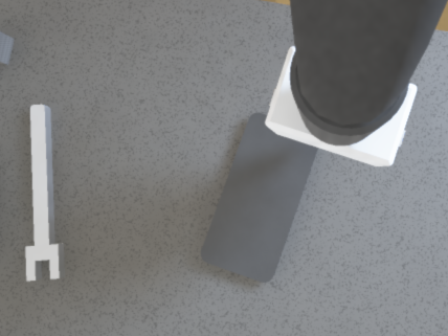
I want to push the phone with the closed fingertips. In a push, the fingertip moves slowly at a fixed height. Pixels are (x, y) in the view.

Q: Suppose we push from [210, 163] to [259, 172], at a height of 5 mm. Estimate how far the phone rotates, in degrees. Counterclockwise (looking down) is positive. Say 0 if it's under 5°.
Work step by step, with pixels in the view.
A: In the view, it goes mostly right.
The center of mass is at [261, 196].
The push's line passes above the center of mass.
Pushing right, above the center of mass, turns it clockwise.
Answer: -19
